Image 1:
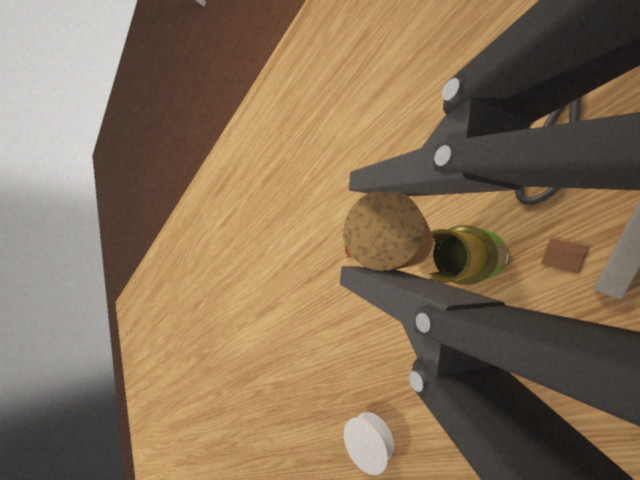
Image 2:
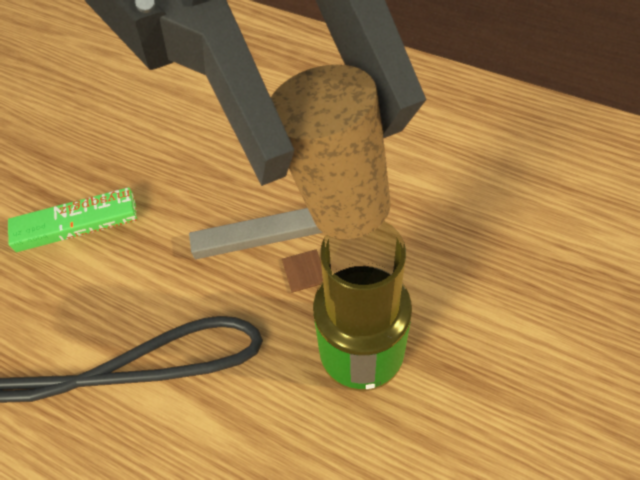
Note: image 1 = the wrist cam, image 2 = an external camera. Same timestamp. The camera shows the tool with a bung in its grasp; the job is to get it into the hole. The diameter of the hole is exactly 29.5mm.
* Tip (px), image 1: (406, 241)
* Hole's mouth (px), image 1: (440, 255)
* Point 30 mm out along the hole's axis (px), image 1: (422, 256)
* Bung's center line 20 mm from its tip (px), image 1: (396, 237)
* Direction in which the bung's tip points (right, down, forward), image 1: [0.49, 0.11, 0.87]
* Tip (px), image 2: (351, 207)
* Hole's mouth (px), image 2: (363, 251)
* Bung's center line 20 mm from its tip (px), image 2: (338, 164)
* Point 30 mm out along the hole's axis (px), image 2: (363, 207)
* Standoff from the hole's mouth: 41 mm
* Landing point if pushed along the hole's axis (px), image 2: (352, 268)
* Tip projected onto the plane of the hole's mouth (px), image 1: (434, 243)
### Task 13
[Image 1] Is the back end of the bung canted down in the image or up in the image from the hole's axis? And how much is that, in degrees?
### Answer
4 deg up
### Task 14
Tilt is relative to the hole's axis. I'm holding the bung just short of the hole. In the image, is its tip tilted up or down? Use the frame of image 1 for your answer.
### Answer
Down
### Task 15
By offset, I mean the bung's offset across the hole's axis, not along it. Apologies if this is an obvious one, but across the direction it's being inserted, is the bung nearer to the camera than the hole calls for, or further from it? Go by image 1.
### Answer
further
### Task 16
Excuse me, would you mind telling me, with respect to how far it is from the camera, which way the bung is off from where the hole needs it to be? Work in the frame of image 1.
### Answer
Too far from the camera
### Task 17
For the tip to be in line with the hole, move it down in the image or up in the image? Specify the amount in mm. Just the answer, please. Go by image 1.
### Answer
8 mm down
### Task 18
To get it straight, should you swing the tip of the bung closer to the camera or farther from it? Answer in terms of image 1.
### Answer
closer
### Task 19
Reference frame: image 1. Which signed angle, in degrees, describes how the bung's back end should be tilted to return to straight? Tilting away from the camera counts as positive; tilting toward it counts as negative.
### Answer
+12°
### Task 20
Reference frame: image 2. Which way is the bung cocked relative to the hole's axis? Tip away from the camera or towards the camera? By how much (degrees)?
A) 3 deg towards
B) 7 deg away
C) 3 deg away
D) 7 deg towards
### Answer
D
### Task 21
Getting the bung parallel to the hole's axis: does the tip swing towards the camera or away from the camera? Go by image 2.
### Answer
Away
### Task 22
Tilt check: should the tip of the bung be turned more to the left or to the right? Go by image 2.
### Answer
left
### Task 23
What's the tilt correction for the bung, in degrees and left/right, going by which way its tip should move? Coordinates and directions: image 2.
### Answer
10° left
